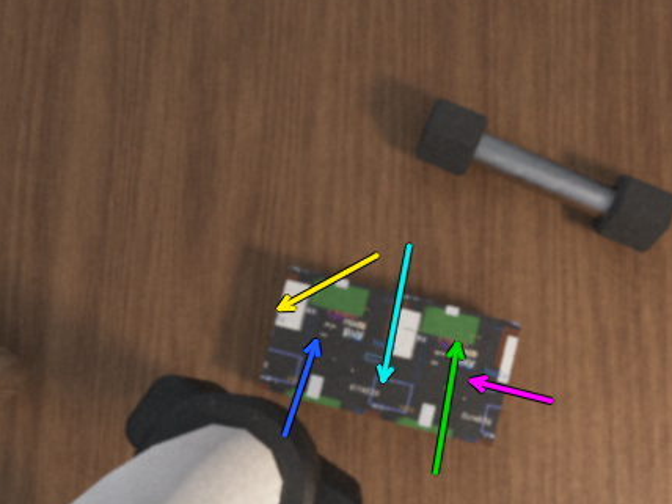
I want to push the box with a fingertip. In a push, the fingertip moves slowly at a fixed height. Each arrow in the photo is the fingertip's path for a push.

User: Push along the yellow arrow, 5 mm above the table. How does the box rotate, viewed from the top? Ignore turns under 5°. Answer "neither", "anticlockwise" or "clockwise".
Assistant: anticlockwise
